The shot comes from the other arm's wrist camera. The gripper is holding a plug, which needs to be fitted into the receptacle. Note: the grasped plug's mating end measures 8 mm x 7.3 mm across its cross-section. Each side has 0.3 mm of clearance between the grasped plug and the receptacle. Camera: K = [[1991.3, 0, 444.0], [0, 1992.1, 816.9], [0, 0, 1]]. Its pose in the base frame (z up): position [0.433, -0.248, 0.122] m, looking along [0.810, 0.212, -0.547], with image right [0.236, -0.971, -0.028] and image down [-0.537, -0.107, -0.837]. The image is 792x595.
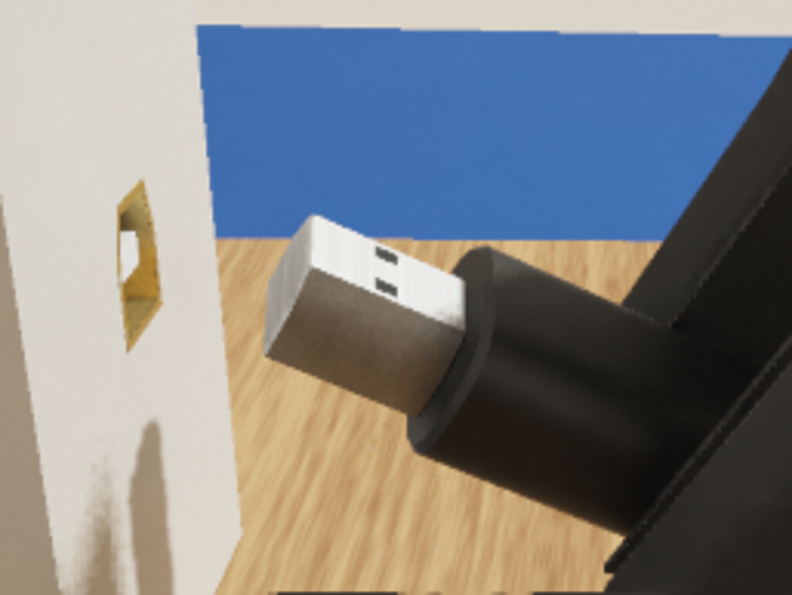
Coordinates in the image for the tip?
(286, 279)

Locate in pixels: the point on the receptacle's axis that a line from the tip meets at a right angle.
(284, 262)

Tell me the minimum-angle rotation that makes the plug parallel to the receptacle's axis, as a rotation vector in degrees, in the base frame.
[-28, -4, -15]

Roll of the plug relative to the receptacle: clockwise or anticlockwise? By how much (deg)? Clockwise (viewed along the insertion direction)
anticlockwise, 16°

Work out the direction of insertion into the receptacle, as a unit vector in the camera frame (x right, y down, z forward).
[-0.99, -0.04, 0.11]

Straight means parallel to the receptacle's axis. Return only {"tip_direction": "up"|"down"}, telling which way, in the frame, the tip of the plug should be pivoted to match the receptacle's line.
{"tip_direction": "down"}

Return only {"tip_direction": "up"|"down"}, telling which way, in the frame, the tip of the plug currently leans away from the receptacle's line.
{"tip_direction": "up"}

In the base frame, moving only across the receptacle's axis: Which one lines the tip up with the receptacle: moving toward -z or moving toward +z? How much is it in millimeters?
+z, 1.1 mm

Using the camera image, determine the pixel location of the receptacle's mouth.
(137, 261)

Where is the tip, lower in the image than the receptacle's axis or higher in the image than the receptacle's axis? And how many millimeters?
lower, 1.1 mm

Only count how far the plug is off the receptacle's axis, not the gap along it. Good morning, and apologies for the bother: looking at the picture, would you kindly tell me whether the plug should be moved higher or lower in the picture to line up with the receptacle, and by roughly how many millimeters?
Higher, by 1.1 mm

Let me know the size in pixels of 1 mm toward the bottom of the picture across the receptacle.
15.4

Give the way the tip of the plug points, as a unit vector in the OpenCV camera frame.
[-0.88, -0.29, -0.37]

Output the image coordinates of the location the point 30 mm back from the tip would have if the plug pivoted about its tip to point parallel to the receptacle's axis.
(735, 283)

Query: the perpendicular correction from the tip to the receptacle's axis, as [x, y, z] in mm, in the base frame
[0.0, 0.0, 1.1]

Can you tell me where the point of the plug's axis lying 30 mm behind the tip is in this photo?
(660, 438)

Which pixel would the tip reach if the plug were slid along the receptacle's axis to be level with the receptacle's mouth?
(139, 277)

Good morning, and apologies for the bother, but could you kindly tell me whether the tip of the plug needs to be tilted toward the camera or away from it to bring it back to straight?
Away

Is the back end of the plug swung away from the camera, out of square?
Yes
